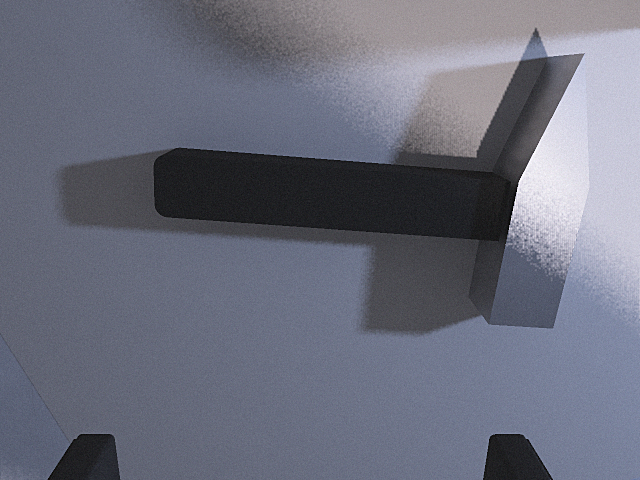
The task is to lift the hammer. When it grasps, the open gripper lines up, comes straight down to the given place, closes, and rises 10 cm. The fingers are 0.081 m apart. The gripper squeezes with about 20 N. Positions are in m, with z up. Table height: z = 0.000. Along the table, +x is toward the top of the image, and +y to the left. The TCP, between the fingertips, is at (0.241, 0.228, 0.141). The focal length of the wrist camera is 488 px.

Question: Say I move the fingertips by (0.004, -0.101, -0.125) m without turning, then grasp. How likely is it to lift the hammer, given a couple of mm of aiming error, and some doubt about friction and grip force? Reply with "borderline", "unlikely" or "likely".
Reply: likely
